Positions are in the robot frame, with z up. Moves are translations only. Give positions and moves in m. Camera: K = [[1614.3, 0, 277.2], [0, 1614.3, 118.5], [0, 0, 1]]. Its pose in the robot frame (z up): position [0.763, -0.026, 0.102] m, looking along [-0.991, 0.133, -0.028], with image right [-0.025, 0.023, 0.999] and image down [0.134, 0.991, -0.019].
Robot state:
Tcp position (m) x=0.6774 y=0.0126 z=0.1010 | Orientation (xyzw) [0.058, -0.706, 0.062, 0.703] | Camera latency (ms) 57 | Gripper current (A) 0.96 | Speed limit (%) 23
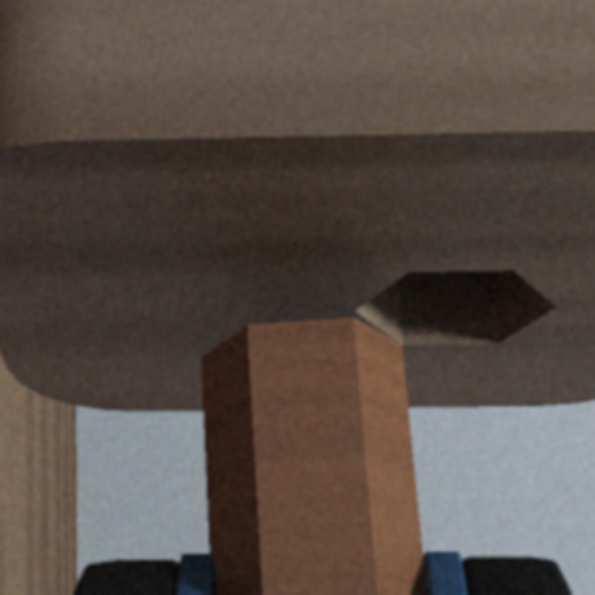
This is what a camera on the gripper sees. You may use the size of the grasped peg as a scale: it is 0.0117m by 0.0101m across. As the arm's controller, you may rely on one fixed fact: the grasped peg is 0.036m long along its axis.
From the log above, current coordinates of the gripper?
x=0.6774 y=0.0126 z=0.1010
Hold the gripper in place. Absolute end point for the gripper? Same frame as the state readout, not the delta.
x=0.6774 y=0.0126 z=0.1010
